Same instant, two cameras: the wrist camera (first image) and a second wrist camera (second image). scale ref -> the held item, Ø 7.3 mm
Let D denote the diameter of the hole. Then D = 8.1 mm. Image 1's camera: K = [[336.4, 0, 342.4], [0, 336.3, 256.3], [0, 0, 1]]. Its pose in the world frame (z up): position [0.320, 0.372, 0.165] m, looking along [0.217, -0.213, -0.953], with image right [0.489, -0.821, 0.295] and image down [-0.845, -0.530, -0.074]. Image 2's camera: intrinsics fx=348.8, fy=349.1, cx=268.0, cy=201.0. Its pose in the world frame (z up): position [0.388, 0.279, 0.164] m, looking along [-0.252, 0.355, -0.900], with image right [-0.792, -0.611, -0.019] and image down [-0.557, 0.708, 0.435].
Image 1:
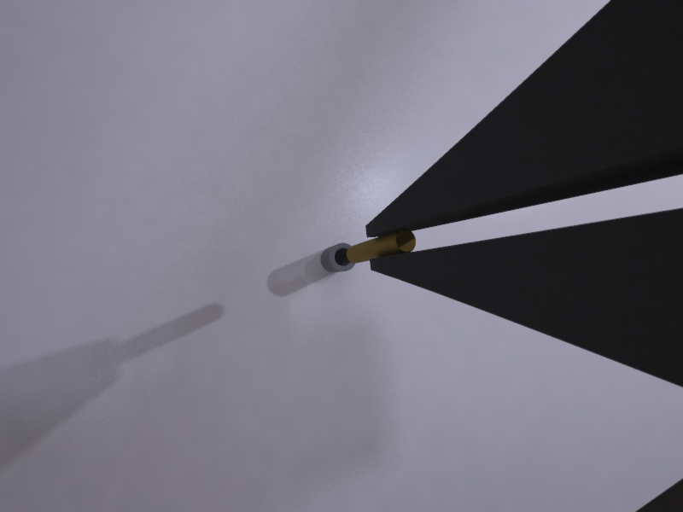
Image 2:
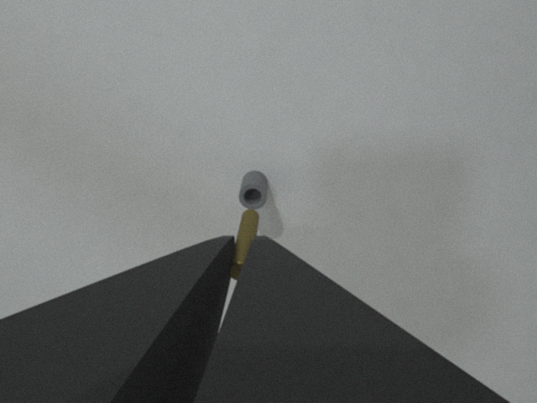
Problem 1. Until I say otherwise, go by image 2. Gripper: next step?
Tilt the held item's back end 3° to the far side, pivoting on its leading end. Move the held item 1 mm to the near side. Then slide it straight in.
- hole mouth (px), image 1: (343, 257)
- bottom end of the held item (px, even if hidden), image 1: (354, 254)
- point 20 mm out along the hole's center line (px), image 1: (357, 253)
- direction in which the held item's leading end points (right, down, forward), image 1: [-0.34, 0.09, 0.94]
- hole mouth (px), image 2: (252, 197)
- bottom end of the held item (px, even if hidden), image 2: (250, 216)
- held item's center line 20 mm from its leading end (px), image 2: (246, 239)
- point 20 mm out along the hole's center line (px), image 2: (249, 217)
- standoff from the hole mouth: 18 mm
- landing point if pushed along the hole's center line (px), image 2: (253, 198)
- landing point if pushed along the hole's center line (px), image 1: (341, 257)
